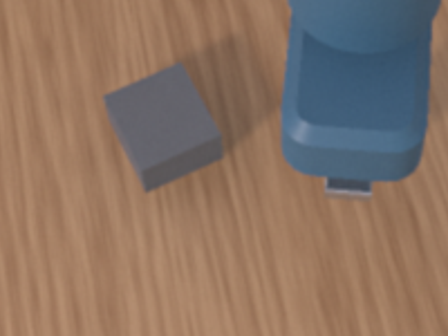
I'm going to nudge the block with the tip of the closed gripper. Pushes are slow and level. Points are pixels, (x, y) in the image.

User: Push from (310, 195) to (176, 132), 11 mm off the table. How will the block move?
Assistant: It slides, and turns counterclockwise by about 10° (seen from above).
